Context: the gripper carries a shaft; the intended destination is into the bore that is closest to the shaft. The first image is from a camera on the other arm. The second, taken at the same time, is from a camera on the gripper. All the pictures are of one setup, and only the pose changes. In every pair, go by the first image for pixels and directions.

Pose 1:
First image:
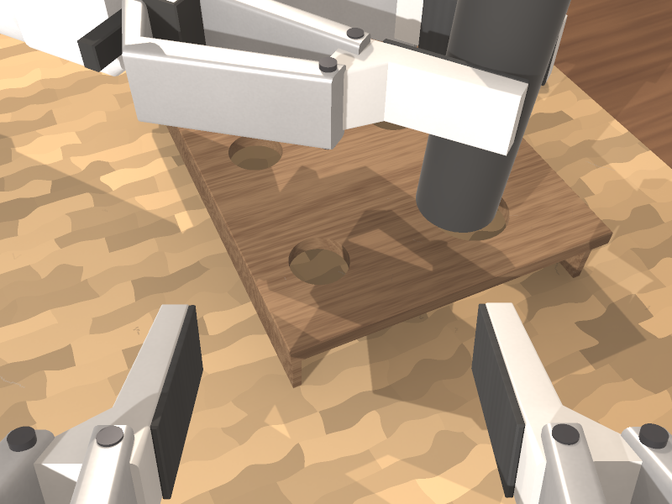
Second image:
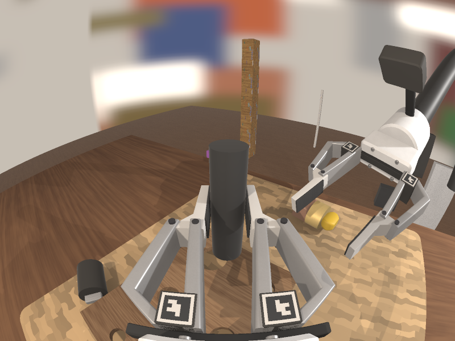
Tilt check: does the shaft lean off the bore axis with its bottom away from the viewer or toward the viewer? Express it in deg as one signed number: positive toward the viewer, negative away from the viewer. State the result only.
-1

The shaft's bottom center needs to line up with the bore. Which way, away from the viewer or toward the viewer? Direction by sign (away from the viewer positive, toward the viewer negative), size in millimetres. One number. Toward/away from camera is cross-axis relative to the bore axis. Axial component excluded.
14

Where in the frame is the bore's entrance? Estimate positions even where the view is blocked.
(468, 209)

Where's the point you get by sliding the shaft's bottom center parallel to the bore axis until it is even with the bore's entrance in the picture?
(448, 234)

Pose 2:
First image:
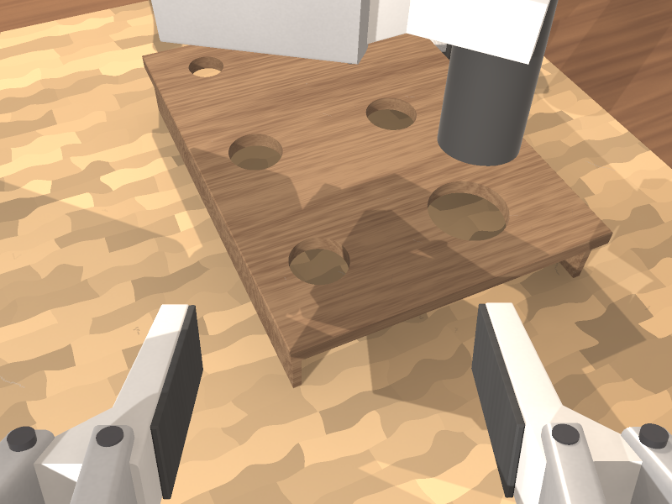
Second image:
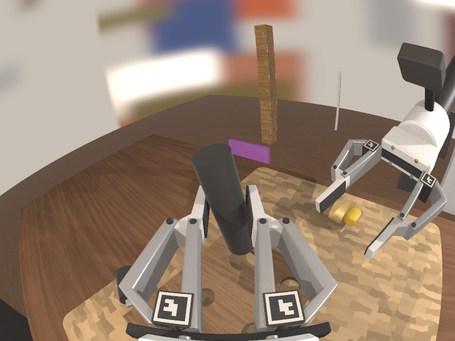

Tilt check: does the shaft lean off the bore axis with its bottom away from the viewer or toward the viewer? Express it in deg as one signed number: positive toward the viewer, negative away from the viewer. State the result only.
8

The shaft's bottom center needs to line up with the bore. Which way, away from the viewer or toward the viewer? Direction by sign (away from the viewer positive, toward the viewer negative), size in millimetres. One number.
0

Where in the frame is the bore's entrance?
(468, 209)

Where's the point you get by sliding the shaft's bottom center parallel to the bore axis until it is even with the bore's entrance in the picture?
(462, 207)

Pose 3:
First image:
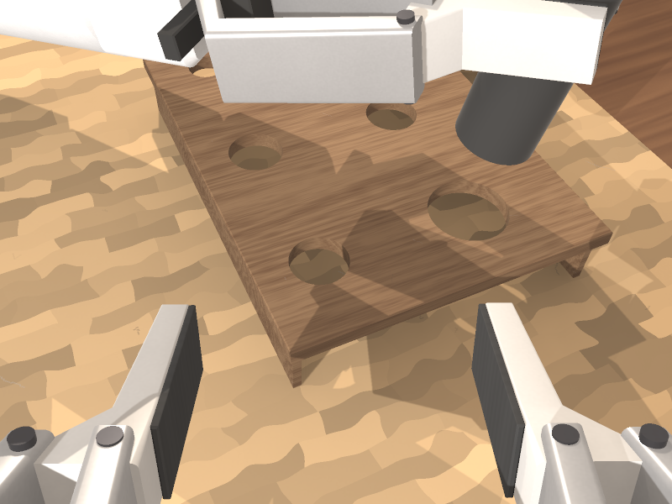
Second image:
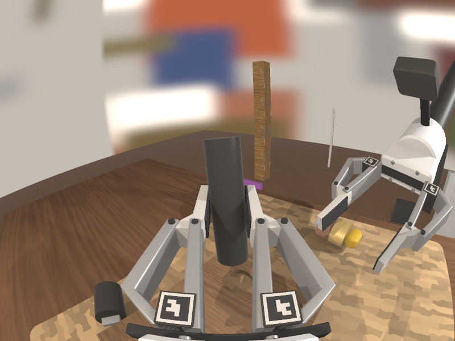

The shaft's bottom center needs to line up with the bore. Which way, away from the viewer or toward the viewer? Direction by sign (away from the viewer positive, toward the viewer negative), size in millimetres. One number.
-4

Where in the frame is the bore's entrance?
(468, 209)

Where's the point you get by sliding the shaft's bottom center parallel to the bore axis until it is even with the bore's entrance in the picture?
(476, 204)

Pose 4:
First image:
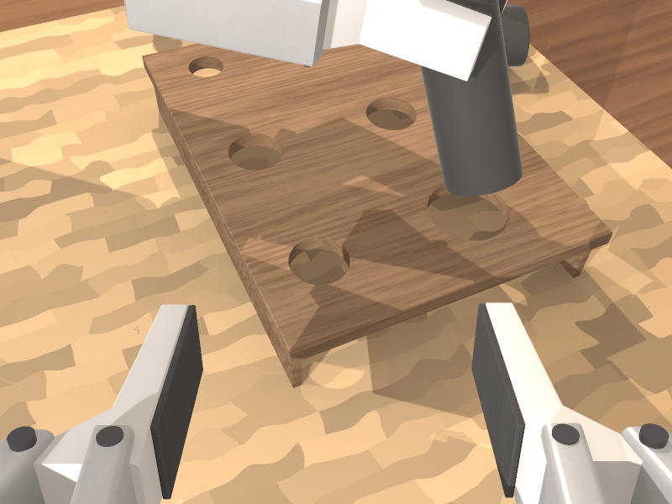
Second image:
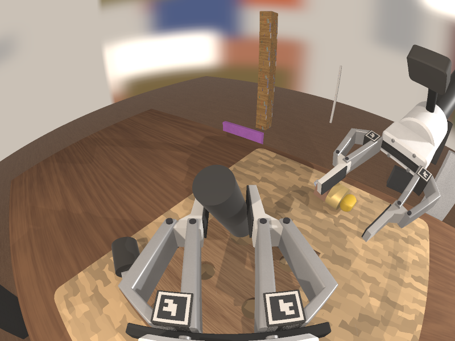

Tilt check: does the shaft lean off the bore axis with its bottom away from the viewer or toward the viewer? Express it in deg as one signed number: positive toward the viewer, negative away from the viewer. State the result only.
16

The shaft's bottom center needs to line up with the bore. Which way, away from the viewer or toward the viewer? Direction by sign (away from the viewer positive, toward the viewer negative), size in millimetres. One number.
-3

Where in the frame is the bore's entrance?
(468, 209)

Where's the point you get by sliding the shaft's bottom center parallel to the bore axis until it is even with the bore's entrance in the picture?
(475, 206)

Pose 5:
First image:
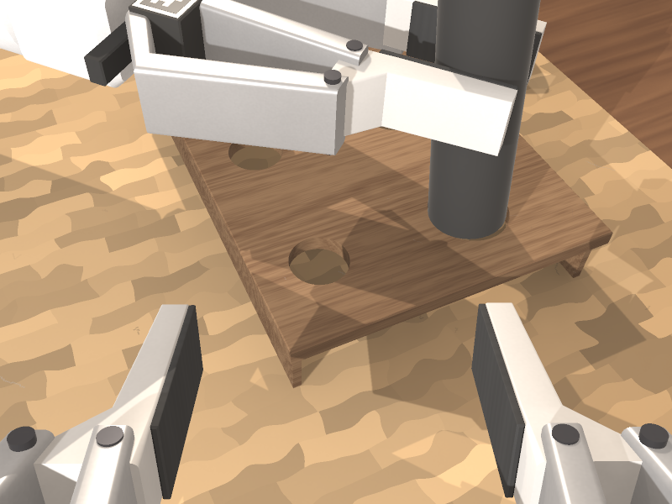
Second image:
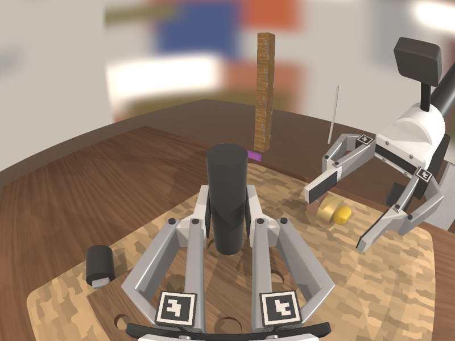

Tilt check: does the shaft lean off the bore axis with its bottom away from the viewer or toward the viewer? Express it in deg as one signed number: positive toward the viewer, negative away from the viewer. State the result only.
1

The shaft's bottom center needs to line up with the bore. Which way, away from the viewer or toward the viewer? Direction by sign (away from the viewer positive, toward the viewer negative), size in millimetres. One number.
6

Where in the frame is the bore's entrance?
(468, 209)

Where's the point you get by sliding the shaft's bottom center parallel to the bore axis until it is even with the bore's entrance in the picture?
(464, 221)
